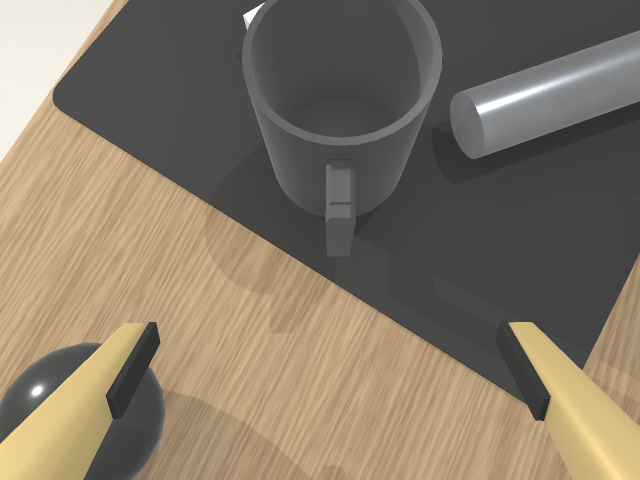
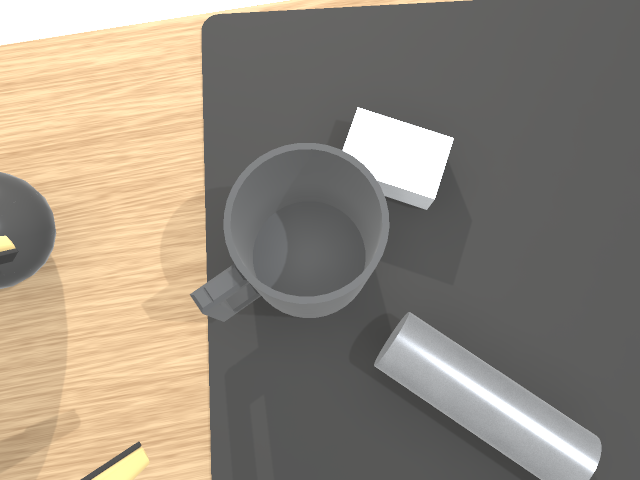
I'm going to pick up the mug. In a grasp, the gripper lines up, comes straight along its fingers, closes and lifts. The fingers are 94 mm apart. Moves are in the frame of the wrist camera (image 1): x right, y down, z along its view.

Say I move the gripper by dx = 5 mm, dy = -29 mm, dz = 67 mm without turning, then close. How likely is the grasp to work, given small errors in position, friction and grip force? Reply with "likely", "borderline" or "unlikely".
borderline

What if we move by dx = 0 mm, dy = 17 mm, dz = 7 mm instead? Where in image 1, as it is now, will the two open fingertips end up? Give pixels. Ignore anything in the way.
(167, 383) and (487, 384)

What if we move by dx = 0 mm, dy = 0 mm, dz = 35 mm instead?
(194, 311) and (457, 311)

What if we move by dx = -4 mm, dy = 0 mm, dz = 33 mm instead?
(182, 312) and (448, 311)

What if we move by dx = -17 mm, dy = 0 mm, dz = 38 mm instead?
(149, 310) and (407, 309)
